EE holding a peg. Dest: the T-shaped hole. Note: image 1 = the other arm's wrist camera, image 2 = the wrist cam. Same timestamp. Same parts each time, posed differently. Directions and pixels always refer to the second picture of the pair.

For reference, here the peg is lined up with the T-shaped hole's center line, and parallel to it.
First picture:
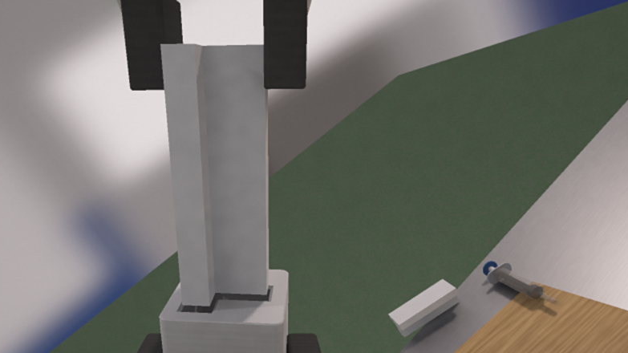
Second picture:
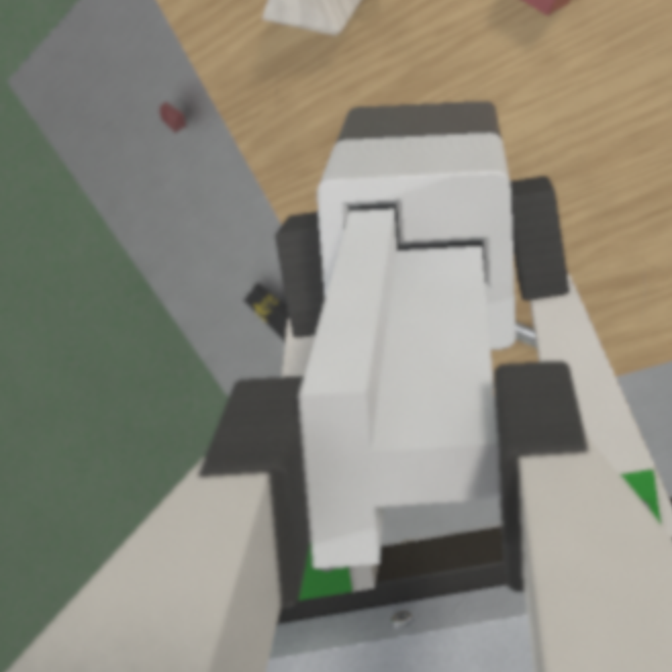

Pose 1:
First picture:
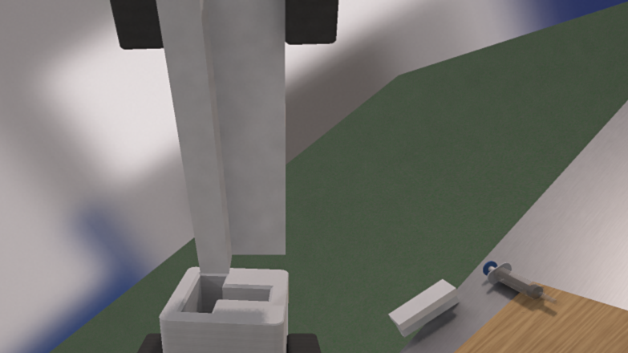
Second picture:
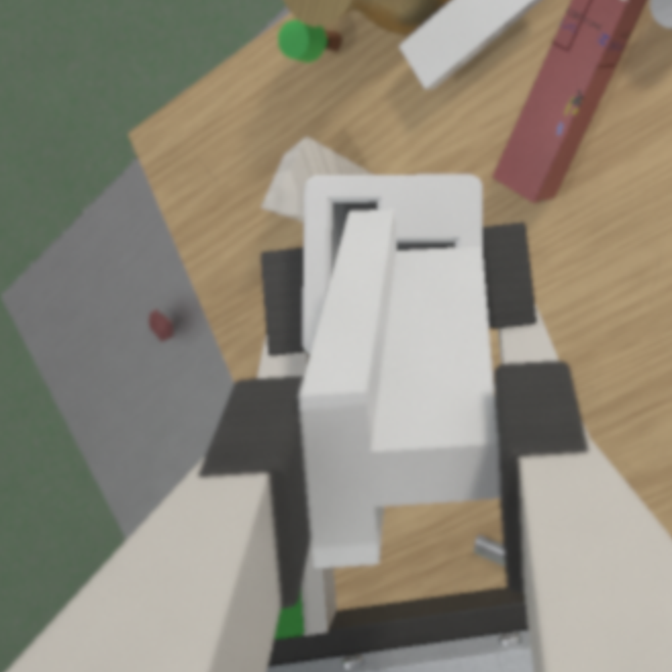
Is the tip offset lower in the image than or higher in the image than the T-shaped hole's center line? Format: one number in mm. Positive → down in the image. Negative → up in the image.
0
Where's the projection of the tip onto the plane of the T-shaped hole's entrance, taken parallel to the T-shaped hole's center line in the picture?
(420, 263)
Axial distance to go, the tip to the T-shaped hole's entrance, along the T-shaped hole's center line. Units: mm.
17 mm

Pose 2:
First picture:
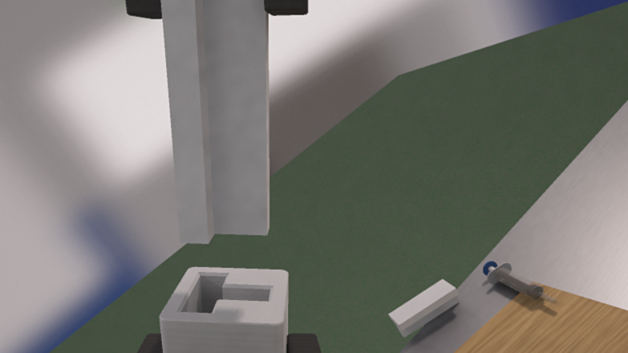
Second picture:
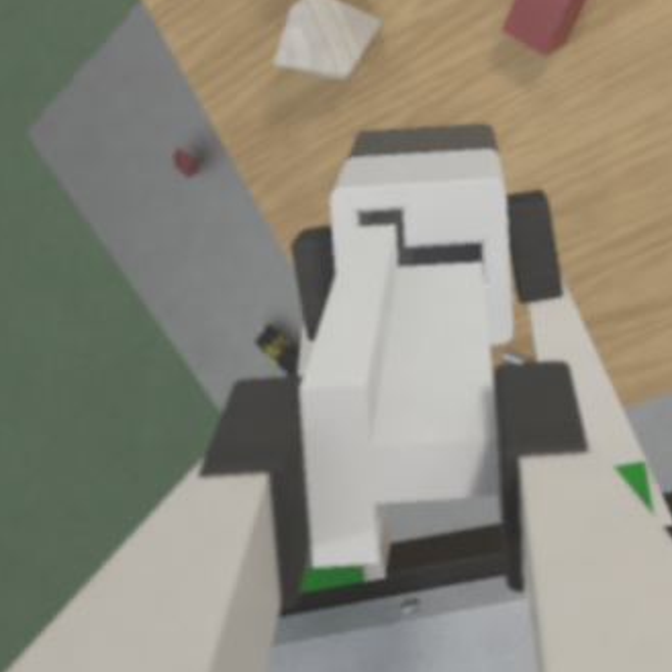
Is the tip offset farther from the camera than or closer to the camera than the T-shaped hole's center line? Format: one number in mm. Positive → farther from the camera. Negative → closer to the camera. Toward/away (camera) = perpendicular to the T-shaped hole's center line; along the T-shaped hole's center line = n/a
-3
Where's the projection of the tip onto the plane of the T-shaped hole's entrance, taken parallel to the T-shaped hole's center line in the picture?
(422, 253)
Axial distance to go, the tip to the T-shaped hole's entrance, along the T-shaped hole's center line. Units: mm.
21 mm

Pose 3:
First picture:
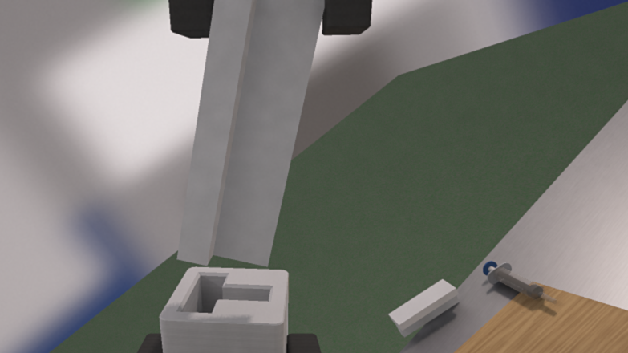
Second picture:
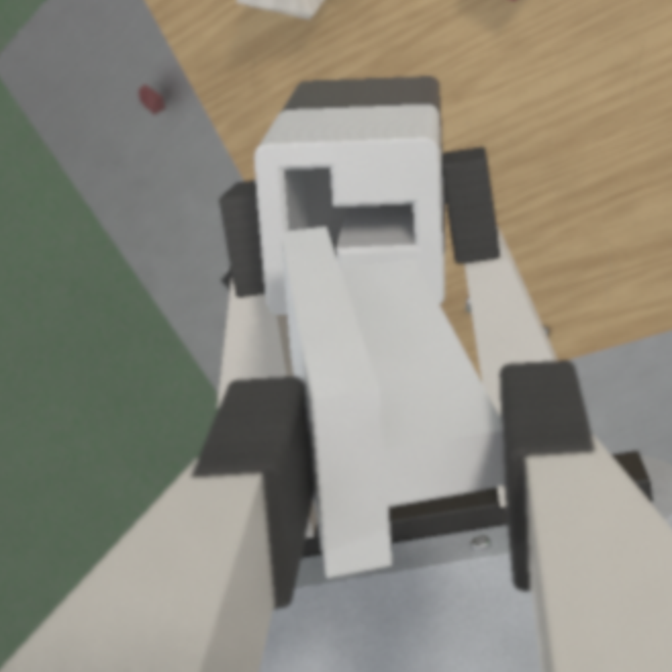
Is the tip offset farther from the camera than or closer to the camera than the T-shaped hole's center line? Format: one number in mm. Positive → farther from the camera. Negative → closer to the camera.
6
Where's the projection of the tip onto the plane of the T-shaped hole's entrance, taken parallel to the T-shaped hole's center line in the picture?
(358, 255)
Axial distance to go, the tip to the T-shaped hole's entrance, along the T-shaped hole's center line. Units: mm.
17 mm

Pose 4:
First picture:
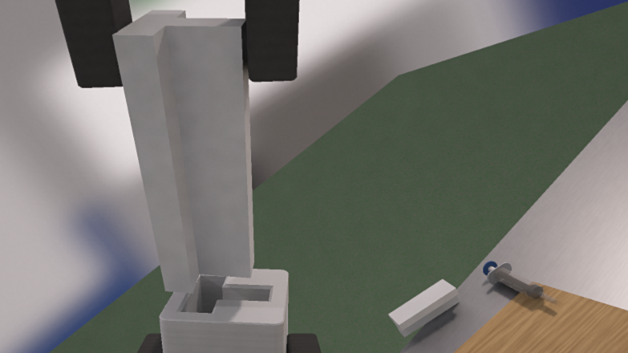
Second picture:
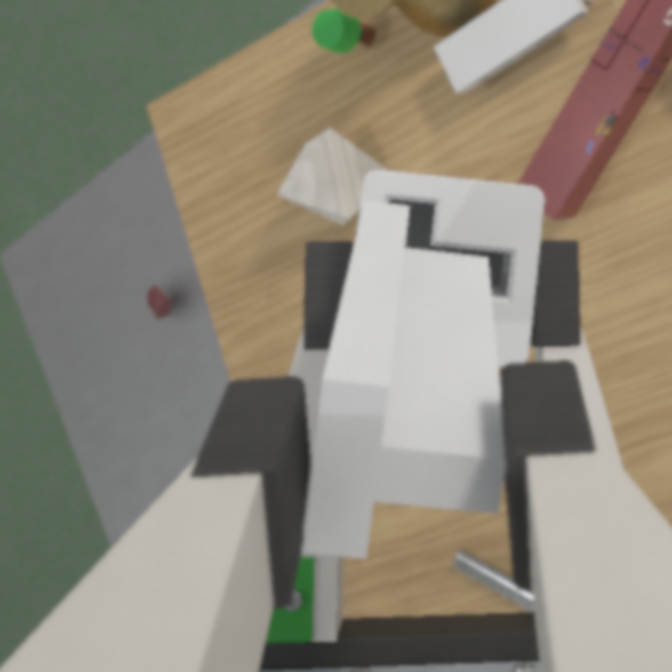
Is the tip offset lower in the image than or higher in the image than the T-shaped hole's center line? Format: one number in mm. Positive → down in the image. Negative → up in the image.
-1
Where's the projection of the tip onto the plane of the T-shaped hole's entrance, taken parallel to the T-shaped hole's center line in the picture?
(422, 266)
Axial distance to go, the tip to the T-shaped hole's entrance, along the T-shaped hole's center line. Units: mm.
9 mm
